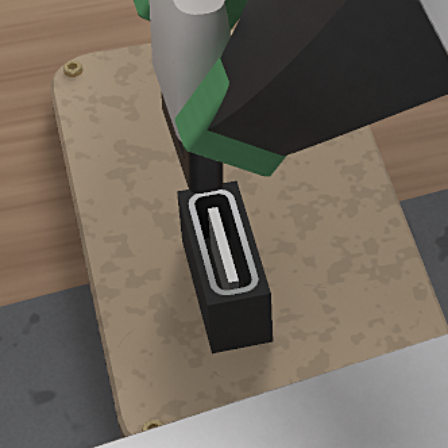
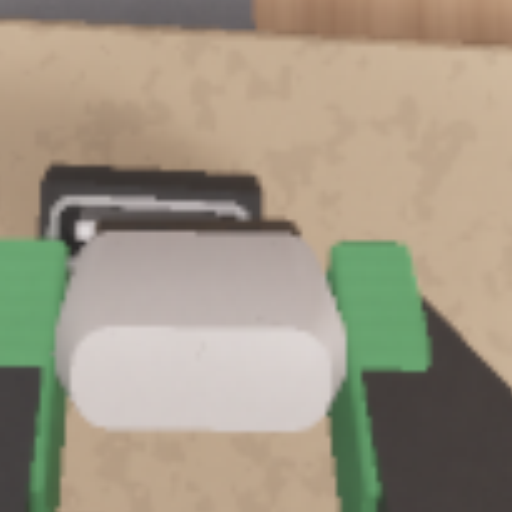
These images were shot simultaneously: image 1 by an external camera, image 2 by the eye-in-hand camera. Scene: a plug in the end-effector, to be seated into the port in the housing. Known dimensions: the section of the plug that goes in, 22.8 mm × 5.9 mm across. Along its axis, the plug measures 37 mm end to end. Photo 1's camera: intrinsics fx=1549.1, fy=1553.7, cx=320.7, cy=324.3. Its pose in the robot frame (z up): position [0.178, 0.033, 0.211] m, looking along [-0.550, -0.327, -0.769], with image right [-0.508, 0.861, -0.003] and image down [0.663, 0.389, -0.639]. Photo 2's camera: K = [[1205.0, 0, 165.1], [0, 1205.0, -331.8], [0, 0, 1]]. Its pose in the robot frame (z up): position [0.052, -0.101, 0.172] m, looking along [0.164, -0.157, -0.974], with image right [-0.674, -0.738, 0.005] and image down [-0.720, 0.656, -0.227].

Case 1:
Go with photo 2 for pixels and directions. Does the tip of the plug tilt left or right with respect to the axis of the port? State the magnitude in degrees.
1° right
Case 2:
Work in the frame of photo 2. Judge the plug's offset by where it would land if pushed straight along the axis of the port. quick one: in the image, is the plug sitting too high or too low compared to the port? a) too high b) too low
a
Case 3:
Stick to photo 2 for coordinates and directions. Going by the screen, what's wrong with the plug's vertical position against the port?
It's high
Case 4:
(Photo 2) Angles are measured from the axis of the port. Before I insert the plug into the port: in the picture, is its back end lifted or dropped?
Dropped
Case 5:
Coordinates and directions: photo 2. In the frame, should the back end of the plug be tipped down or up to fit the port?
up
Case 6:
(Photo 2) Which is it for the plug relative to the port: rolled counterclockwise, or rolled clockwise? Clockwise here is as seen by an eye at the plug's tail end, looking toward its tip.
counterclockwise
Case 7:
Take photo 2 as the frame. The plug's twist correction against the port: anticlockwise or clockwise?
The twist correction is clockwise.
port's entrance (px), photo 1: (222,240)
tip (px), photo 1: (192,146)
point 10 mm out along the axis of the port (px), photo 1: (219,201)
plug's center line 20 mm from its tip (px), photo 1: (189,54)
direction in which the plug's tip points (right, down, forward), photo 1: [-0.05, 0.63, 0.77]
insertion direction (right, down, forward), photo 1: [0.00, 0.64, 0.77]
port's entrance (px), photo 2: (150,235)
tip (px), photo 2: (196,246)
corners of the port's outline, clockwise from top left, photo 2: (59,203), (244,213), (242,267), (55,257)
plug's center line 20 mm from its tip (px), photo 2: (198,308)
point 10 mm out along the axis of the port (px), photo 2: (149,255)
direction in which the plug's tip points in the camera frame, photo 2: [0.01, 0.18, 0.98]
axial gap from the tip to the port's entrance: 19.0 mm
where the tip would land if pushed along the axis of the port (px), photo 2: (191,209)
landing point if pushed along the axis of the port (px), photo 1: (199,224)
